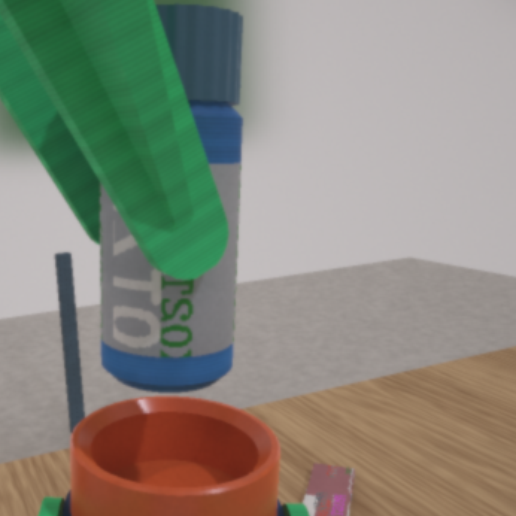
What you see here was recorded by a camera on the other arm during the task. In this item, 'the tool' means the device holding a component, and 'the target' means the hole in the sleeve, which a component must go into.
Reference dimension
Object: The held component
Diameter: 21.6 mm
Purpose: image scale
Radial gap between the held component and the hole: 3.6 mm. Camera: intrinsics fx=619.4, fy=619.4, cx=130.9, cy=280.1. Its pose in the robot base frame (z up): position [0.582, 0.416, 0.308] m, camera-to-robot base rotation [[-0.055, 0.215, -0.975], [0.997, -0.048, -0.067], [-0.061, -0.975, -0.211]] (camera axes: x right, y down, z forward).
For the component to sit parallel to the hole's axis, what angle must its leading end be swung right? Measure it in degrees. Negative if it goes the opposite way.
0
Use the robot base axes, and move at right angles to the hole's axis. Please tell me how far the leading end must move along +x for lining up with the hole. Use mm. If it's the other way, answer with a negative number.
-1
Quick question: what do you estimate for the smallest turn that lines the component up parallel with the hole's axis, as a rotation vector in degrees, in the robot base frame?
[0, 0, 0]
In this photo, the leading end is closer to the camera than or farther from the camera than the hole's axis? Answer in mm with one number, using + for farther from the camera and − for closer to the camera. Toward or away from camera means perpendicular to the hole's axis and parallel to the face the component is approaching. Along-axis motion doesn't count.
-1
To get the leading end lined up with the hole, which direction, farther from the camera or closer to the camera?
Farther
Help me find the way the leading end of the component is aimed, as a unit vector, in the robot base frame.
[0.00, -0.07, -1.00]
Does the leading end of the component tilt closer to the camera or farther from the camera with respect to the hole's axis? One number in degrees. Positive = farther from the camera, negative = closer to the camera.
0
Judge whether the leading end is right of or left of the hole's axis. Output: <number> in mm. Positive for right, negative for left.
-2
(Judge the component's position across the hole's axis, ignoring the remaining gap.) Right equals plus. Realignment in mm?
2 mm
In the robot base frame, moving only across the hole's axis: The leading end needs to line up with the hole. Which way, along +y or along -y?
+y
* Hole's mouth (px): x=174, y=436
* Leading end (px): x=166, y=372
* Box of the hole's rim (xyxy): [90, 402, 259, 480]
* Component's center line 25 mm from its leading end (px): x=168, y=221
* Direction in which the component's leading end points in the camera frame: [0.00, 0.98, 0.21]
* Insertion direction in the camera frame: [-0.01, 0.98, 0.21]
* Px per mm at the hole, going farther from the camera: 2.7
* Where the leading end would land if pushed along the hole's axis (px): x=165, y=438
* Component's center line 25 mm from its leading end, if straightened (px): x=169, y=221
